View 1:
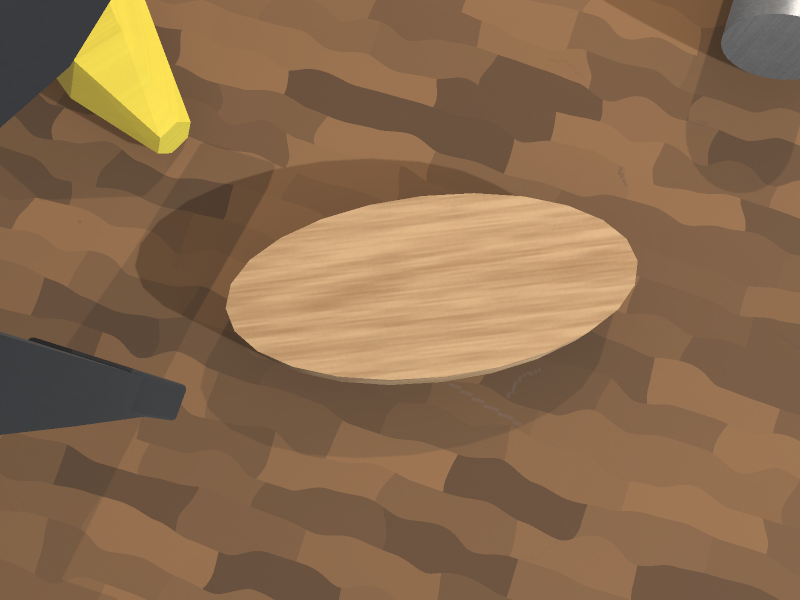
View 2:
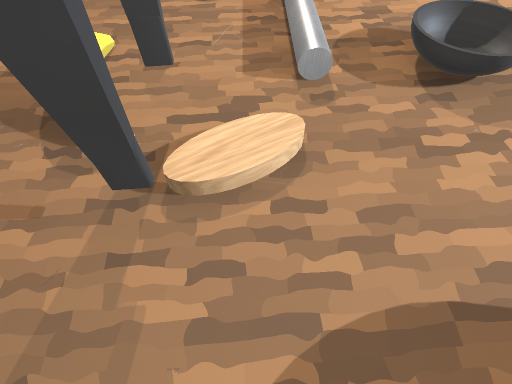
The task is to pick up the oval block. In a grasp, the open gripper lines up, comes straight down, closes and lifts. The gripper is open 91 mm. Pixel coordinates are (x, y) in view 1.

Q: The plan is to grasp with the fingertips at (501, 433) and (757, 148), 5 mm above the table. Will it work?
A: No.
